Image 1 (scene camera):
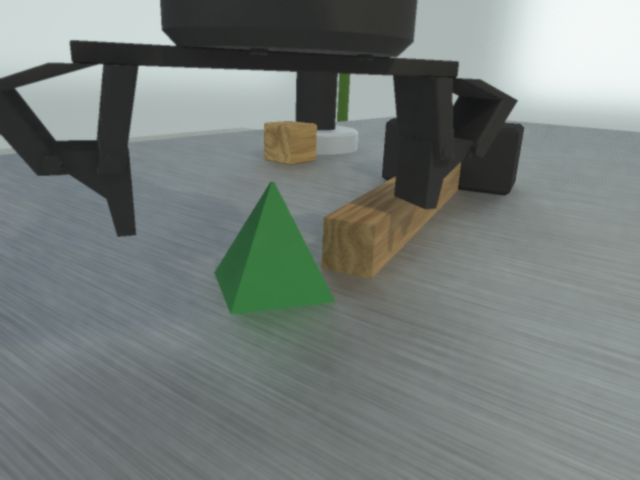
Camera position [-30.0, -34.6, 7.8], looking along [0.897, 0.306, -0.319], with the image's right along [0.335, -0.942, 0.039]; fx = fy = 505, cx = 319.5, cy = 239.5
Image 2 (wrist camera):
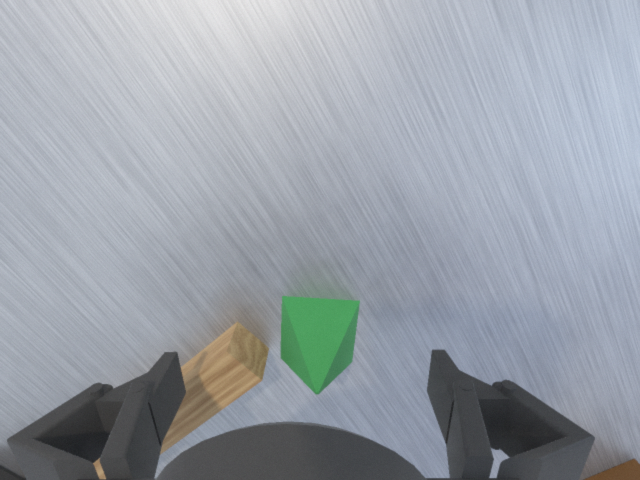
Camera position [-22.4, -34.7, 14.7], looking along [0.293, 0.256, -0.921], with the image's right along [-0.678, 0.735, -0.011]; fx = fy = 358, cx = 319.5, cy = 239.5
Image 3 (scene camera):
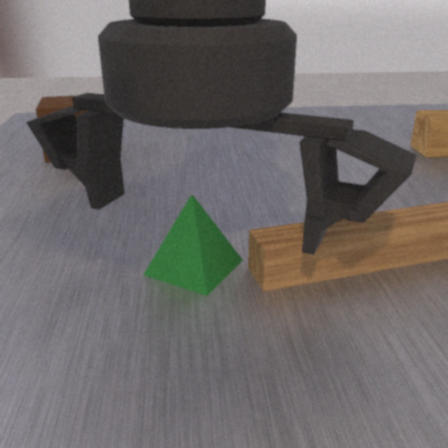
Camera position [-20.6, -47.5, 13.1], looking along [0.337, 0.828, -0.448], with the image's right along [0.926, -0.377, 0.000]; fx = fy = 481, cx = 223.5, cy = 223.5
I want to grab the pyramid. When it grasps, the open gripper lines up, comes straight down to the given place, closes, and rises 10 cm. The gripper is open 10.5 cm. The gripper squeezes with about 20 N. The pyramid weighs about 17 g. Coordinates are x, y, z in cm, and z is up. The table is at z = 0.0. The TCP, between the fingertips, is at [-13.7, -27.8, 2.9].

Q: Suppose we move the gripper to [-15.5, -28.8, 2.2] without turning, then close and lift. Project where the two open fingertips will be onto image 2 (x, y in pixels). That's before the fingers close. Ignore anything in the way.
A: [191, 325] and [441, 322]

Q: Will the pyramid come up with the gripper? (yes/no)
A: no
